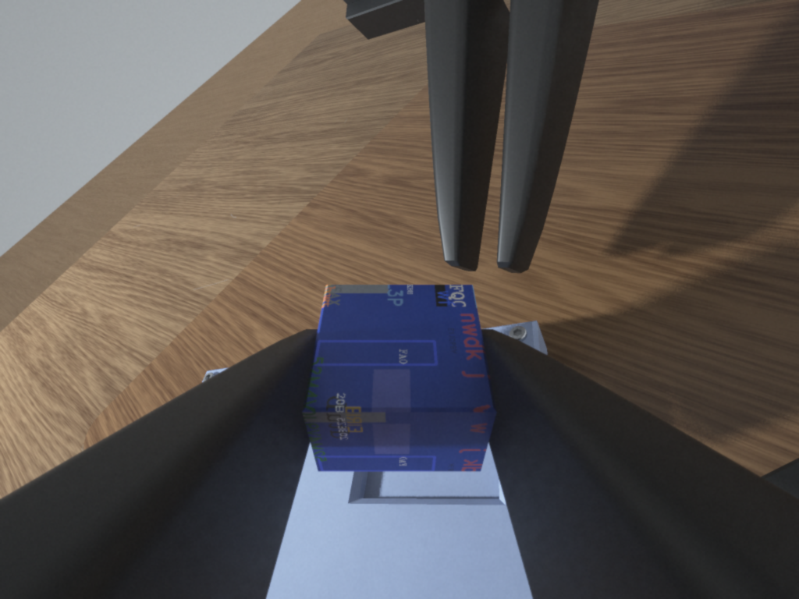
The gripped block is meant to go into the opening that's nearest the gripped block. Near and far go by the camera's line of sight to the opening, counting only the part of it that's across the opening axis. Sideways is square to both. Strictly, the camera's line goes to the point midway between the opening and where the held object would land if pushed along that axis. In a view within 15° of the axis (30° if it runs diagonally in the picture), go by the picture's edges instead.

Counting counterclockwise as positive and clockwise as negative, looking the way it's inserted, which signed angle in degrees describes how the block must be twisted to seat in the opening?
-9°

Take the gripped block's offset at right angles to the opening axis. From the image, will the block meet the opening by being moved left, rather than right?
No

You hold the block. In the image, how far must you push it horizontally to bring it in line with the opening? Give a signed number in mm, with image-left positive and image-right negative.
-2 mm

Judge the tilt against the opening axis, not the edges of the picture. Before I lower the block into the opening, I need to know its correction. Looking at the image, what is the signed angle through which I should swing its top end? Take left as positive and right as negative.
23°

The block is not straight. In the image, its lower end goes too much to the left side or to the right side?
left

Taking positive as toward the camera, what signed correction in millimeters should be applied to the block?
-1 mm

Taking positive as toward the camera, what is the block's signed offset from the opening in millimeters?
+1 mm
